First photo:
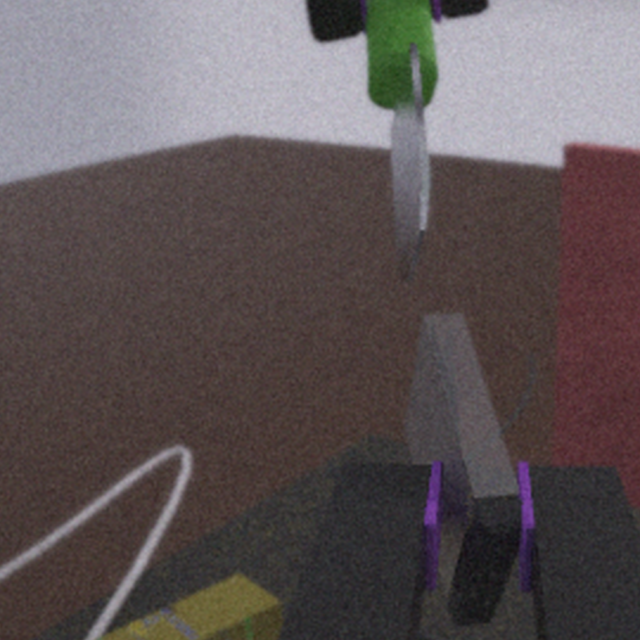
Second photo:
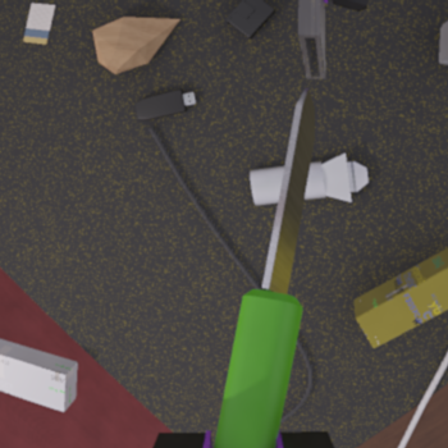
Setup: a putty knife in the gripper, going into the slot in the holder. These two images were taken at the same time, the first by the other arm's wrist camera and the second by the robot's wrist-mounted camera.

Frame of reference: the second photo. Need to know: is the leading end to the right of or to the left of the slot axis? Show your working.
Leading end at (310, 98), slot at (312, 58)
Gap along the axis ≈ 18.3 mm
Pushed straight in, it lands at (310, 43)
Its miss has a component of 2.2 px to the left
Scale that way ≈ 3.47 px/mm
Offset = 2.2 / 3.47 = 0.6 mm
=> Left
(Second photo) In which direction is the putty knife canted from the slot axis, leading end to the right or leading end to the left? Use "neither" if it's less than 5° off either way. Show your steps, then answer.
Leading end at (310, 98)
50 mm back along its center line: (278, 276)
If it were straight, that would be at (305, 279)
The difference has a component of 26.9 px to the left
At about 4.0 px/mm, that's 26.9 / 4.0 = 6.7 mm
Its back end leans asin(6.7 / 50) = 8° that way, so its leading end points to the right
=> Right
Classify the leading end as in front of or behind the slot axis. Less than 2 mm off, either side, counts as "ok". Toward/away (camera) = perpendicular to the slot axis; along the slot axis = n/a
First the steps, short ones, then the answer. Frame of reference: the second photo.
The second photo: leading end at (310, 98), slot at (312, 58)
The first photo: leading end at (415, 257), slot at (431, 371)
Let g be the gap along the axis, d the offset away from the second photo's camera, and s the offset to the right in the second photo
s ≈ -0.6 mm
In the second photo it looks 11.2 mm out along the axis: 0.85 g + 0.53 d = 11.2
In the first photo it looks 18.9 mm out along the axis: 0.76 g - 0.63 d + 0.14 s = 18.9
Solving: g = 18.2 mm, d = -8.1 mm
=> In front
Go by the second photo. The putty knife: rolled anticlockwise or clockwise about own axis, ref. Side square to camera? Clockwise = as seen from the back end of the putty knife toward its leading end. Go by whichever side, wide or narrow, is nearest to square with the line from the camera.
Anticlockwise
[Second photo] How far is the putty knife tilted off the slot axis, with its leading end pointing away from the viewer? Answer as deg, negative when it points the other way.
0
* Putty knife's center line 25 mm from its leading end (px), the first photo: (409, 169)
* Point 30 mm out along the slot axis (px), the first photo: (398, 248)
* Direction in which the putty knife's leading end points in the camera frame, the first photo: [0.10, 0.68, -0.73]
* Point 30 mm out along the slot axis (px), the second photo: (311, 148)
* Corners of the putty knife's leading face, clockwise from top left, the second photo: (305, 87), (308, 88), (314, 108), (312, 108)
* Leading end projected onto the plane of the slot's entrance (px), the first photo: (438, 335)
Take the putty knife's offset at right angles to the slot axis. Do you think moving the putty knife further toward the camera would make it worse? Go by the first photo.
Yes
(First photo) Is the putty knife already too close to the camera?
Yes
